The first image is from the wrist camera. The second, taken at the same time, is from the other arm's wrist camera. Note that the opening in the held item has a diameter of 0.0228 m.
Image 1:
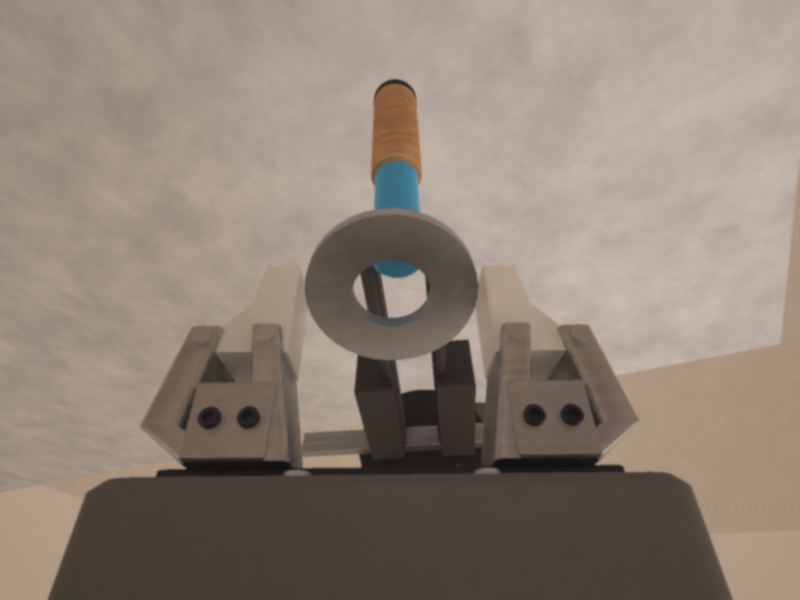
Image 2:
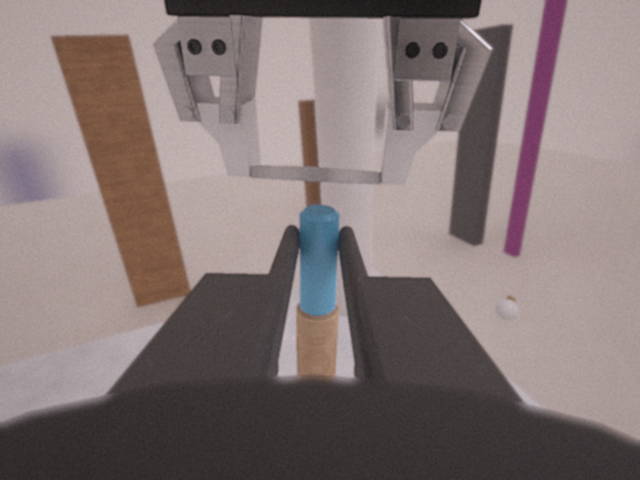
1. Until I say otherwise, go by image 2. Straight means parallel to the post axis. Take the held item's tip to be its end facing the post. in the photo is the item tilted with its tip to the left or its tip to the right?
left
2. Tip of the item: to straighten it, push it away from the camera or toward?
Away
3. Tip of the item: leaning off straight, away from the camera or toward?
Toward
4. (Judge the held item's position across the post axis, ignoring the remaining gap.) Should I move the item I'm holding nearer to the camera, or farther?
I should move it nearer.
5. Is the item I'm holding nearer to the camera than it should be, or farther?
It's farther than it should be.
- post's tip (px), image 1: (397, 264)
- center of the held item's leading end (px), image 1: (391, 286)
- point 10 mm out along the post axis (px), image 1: (398, 288)
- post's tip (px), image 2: (319, 209)
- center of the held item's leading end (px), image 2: (315, 181)
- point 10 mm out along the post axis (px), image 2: (320, 185)
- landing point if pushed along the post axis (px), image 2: (315, 207)
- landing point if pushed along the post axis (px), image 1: (391, 260)
